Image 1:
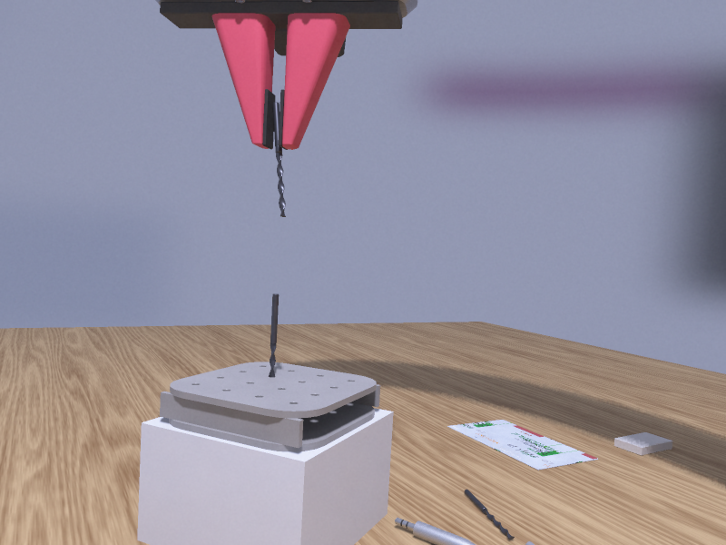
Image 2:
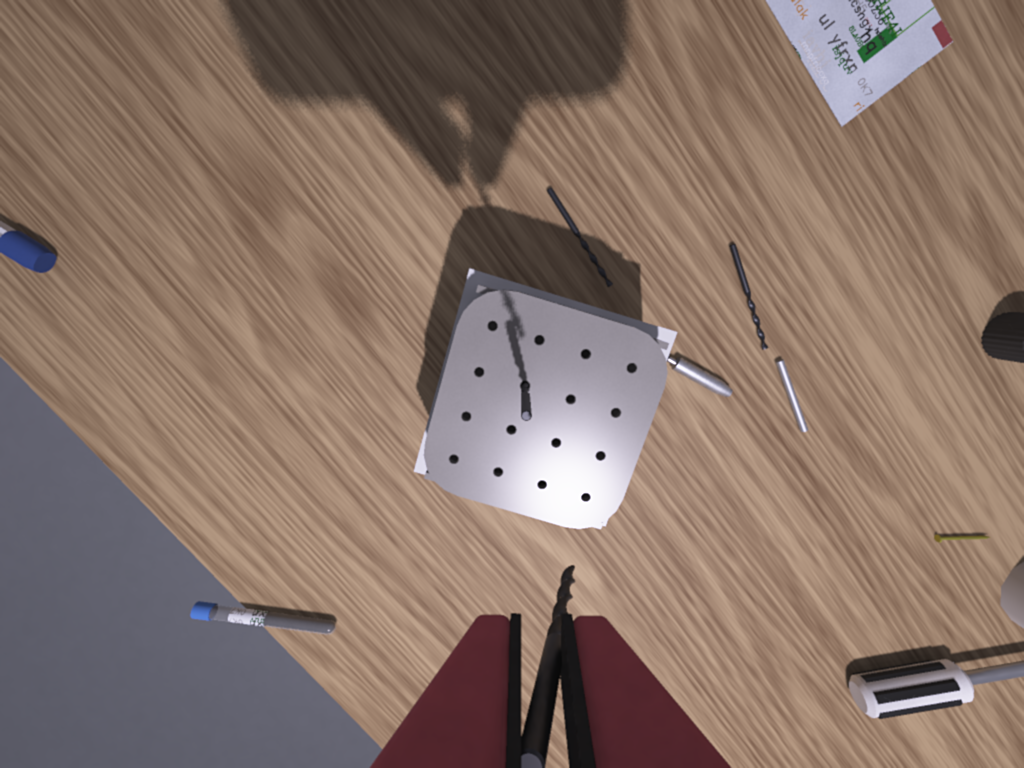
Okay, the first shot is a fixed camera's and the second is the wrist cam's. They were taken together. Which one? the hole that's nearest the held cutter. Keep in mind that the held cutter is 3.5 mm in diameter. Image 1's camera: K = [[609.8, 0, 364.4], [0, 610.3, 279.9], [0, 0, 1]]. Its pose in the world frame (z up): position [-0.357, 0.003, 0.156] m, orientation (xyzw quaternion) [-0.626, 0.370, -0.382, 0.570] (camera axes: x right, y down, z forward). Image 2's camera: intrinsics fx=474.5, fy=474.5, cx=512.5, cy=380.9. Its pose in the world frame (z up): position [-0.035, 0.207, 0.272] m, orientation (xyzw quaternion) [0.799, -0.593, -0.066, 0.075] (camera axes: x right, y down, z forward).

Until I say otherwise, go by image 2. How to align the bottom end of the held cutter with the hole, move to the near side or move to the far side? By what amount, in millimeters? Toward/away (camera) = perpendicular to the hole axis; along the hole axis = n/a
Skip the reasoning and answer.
Near side, 1.9 mm

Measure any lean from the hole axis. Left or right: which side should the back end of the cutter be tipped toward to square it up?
Right

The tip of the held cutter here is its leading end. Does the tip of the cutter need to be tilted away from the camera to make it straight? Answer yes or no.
no
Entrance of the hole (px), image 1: [281, 388]
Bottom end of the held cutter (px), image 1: [283, 216]
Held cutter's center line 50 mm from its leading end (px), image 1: [277, 124]
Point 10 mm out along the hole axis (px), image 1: [282, 369]
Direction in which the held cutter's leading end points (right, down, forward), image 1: [0.09, 0.98, -0.19]
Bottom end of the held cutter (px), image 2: [569, 570]
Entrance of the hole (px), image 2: [556, 442]
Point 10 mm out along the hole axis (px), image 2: [557, 450]
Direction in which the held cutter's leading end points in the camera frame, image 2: [0.19, 0.03, 0.98]
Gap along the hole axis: 88.4 mm
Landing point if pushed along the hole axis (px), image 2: [548, 448]
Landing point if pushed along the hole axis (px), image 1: [274, 389]
